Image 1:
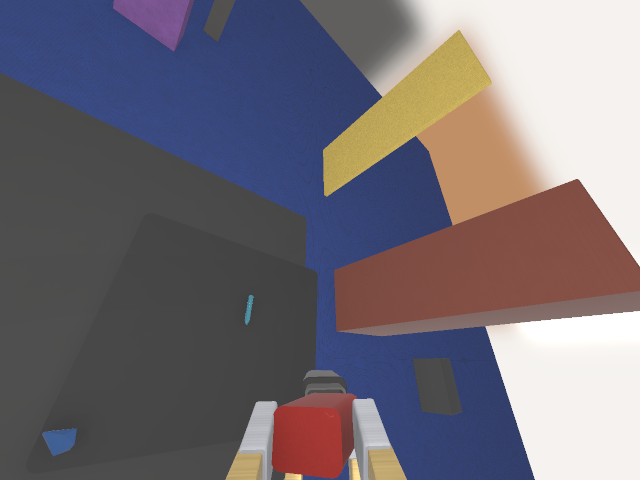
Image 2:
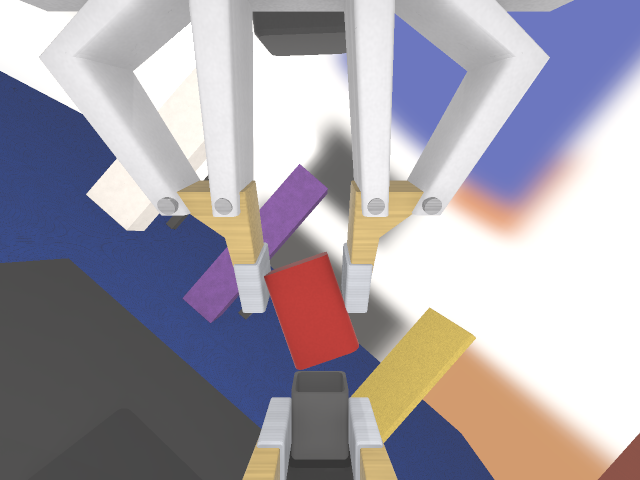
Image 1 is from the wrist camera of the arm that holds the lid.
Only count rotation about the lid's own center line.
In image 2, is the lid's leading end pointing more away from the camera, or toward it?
Away
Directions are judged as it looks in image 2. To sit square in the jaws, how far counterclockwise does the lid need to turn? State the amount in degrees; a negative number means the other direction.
0
